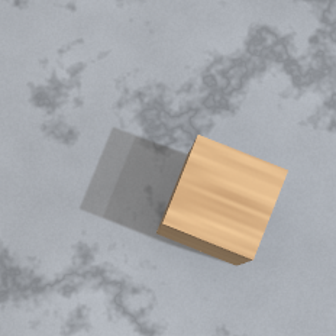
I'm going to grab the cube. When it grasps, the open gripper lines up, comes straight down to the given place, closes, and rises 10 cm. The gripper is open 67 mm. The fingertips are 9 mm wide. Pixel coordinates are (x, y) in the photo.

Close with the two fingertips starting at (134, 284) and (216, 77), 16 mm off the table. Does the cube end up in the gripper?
Yes.
